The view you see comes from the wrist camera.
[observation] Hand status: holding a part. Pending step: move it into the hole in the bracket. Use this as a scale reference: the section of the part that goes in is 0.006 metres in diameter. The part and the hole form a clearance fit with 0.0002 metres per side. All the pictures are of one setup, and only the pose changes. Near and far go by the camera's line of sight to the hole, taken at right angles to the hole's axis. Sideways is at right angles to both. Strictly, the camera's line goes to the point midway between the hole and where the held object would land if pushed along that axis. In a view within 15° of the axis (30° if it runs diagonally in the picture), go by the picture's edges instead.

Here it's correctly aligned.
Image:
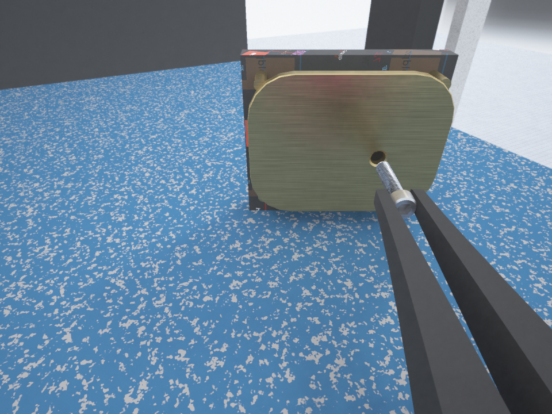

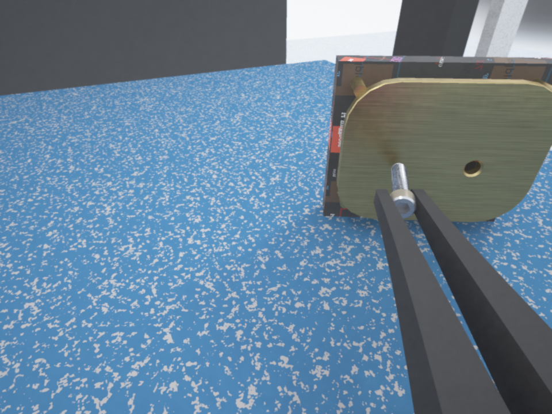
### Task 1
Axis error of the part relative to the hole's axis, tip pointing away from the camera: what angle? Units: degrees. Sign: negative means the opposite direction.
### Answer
8
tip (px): (398, 169)
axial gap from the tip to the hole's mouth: 4.1 mm

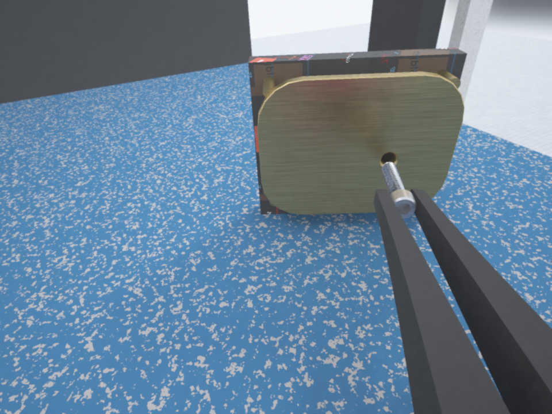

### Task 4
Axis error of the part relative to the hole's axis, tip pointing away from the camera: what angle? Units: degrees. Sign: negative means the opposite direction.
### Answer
4
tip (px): (388, 167)
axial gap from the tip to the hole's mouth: 7.3 mm

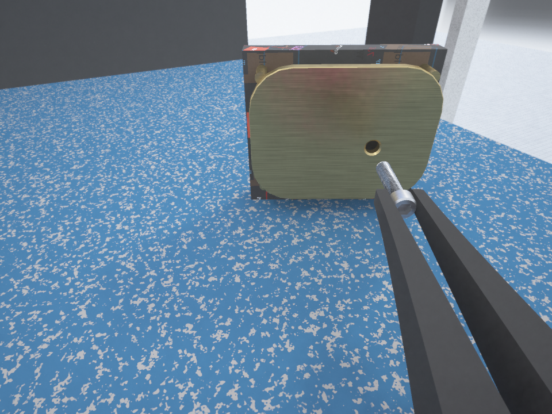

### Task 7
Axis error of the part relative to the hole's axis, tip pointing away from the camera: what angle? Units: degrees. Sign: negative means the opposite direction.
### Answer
0
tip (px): (382, 167)
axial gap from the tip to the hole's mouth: 18.4 mm

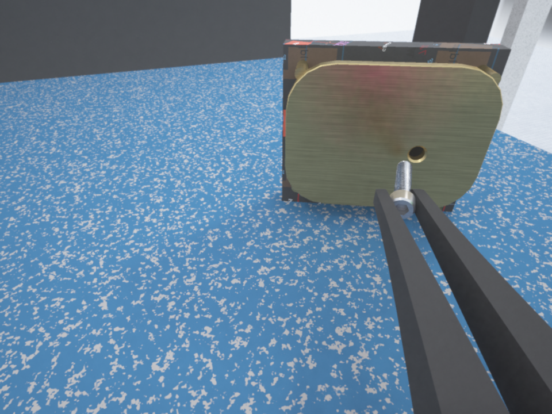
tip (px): (404, 166)
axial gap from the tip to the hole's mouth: 7.0 mm

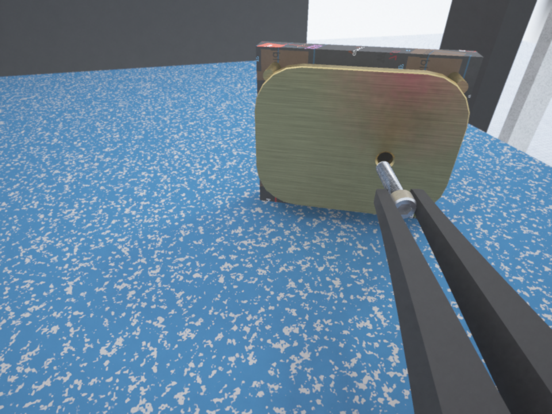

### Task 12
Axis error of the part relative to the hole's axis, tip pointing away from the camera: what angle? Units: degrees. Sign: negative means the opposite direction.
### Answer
-3
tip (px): (382, 167)
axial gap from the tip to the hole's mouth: 3.3 mm

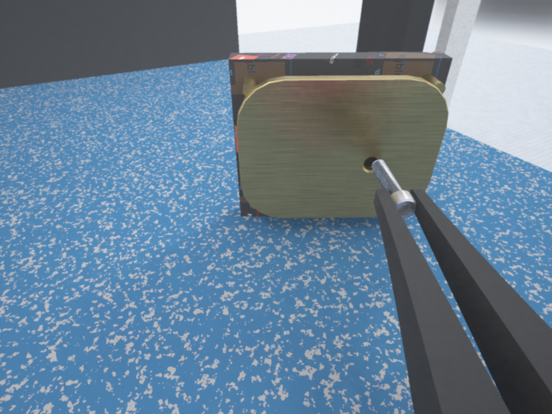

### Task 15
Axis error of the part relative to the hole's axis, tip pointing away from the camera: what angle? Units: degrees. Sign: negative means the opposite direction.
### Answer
-3
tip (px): (378, 165)
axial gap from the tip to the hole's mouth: 3.1 mm

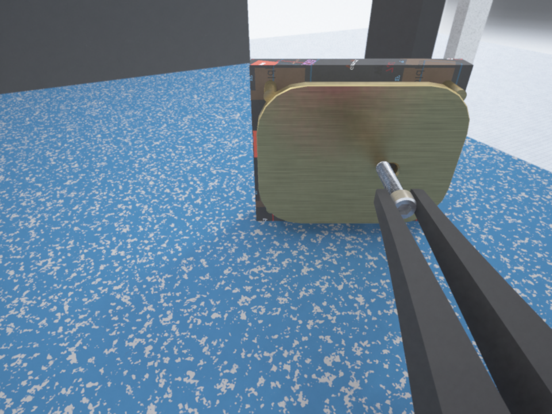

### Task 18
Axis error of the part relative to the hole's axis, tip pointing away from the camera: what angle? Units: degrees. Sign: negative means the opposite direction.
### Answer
0
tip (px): (382, 167)
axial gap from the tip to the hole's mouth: 1.1 mm
